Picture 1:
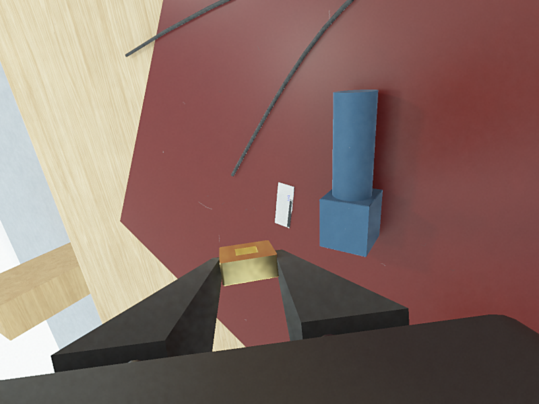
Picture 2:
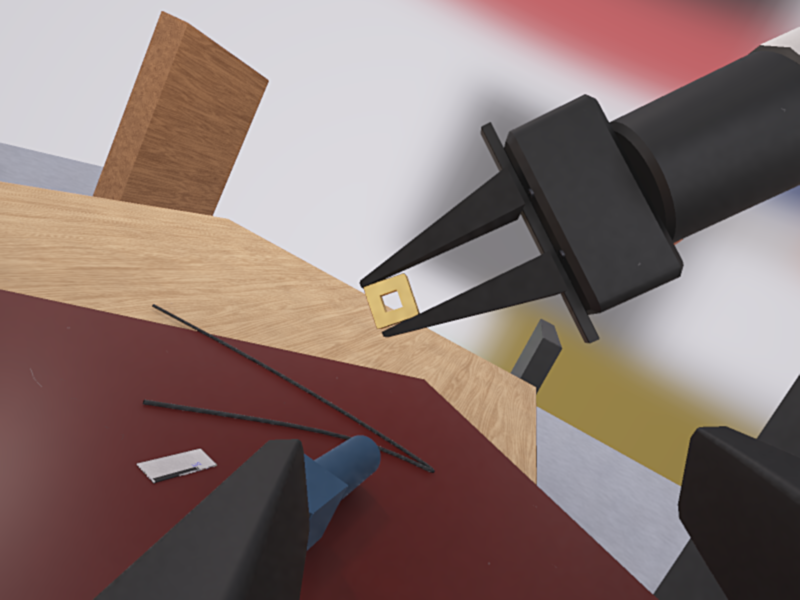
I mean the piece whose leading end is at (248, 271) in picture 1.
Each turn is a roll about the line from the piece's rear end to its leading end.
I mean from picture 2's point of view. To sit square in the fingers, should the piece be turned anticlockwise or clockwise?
Anticlockwise
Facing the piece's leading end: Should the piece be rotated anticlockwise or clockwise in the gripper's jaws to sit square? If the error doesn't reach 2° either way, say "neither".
Anticlockwise
